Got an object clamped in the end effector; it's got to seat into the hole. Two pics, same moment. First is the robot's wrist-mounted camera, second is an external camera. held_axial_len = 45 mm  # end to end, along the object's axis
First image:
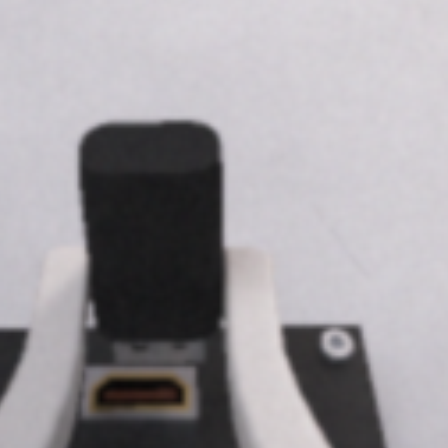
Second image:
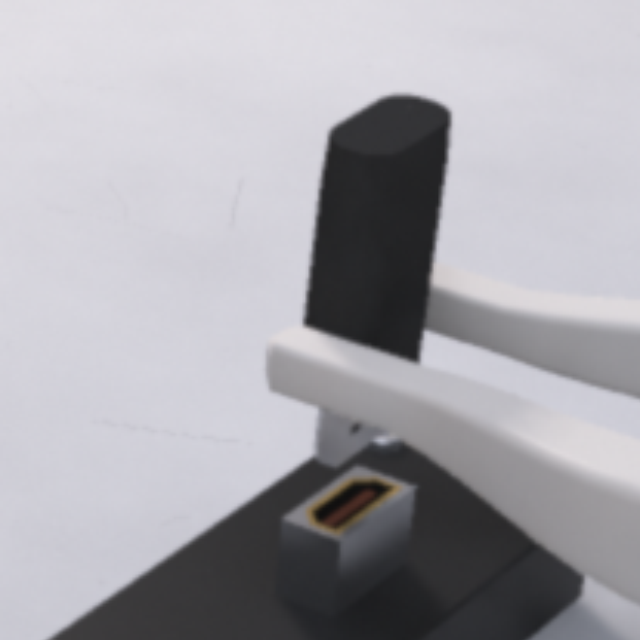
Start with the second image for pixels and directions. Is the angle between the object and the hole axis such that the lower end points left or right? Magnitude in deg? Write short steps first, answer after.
Lower end at [349, 442]
30 mm back along its center line: [376, 231]
If it were straight, that would be at [371, 227]
The difference has a component of 5.2 px right
At about 8.28 px/mm, that's 5.2 / 8.28 = 0.6 mm
Its top leans asin(0.6 / 30) = 1° that way, so its lower end points left
Answer: Left, 1°
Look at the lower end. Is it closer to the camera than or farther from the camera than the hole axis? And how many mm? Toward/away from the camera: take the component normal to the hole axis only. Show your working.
The second image: lower end at [349, 442], hole at [349, 502]
The first image: lower end at [160, 350], hole at [139, 391]
Let g be the gap along the axis, d the offset away from the second image's camera, and s the offset to the right in the second image
s ≈ -0.8 mm
In the second image it looks 7.6 mm out along the axis: 0.87 g + 0.49 d = 7.6
In the first image it looks 3.6 mm across the axis (right is positive): 0.92 d + 0.4 s = 3.6
Solving: g = 6.3 mm, d = 4.3 mm
Answer: Farther, 4.3 mm
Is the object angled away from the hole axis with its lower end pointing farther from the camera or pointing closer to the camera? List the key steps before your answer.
Lower end at [349, 442]
30 mm back along its center line: [376, 231]
If it were straight, that would be at [371, 227]
The difference has a component of 3.1 px closer to the camera
At about 3.45 px/mm, that's 3.1 / 3.45 = 0.9 mm
Its top leans asin(0.9 / 30) = 2° that way, so its lower end points farther from the camera
Answer: Farther
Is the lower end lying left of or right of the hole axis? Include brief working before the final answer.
Lower end at [349, 442], hole at [349, 502]
Gap along the axis ≈ 6.3 mm
Pushed straight in, it lands at [344, 485]
Its miss has a component of 6.5 px left
Scale that way ≈ 8.01 px/mm
Offset = 6.5 / 8.01 = 0.8 mm
Answer: Left
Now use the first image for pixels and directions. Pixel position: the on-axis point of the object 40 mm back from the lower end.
[151, 170]
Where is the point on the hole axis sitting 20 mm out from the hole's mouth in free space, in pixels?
[136, 308]
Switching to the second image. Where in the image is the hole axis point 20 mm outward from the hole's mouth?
[364, 362]
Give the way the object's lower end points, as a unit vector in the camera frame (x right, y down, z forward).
[-0.04, 0.88, 0.48]
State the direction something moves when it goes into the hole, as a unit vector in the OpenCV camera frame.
[-0.02, 0.89, 0.45]
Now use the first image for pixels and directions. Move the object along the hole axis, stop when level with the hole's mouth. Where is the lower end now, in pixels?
[161, 375]
